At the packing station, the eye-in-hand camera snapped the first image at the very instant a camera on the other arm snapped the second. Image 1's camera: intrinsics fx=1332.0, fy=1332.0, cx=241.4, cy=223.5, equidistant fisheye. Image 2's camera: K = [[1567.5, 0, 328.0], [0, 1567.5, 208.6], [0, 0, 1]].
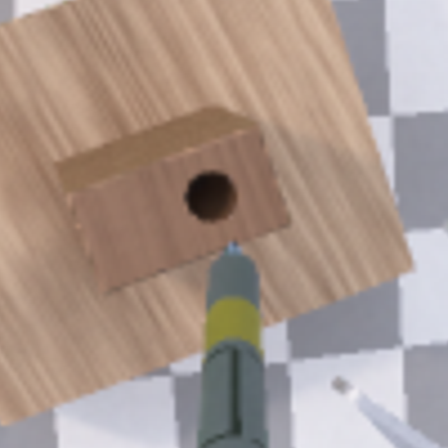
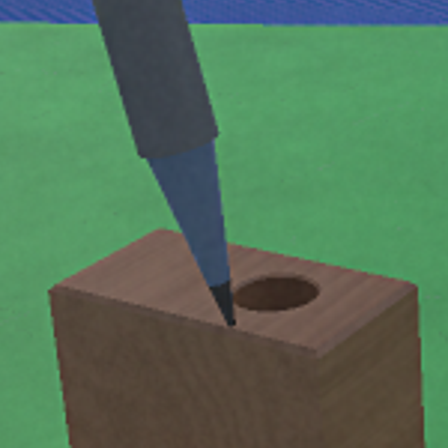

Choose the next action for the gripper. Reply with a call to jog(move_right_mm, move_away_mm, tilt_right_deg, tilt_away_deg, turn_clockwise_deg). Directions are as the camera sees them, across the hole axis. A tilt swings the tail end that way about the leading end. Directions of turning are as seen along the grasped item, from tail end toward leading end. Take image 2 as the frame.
jog(5.7, 9.0, 10, -5, 0)
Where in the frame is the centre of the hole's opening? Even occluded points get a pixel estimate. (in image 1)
(212, 197)
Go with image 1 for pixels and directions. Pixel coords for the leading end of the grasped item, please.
(233, 242)
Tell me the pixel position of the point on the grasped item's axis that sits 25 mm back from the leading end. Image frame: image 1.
(233, 279)
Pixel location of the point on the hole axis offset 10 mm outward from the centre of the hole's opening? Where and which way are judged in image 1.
(220, 204)
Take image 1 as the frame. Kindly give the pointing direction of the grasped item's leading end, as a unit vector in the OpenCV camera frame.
[-0.01, -0.26, 0.96]
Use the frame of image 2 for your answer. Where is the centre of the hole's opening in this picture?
(275, 292)
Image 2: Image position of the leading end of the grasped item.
(231, 325)
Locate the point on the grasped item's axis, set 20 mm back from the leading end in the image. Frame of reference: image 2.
(186, 170)
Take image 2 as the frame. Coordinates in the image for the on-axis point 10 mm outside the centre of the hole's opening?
(269, 218)
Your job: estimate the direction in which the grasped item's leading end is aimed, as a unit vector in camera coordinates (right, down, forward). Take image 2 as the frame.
[0.25, 0.93, 0.28]
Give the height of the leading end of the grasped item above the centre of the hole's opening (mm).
0.3
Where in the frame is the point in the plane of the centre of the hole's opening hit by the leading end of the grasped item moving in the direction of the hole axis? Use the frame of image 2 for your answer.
(231, 327)
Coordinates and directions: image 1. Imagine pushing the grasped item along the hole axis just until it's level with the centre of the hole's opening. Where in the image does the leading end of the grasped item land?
(233, 242)
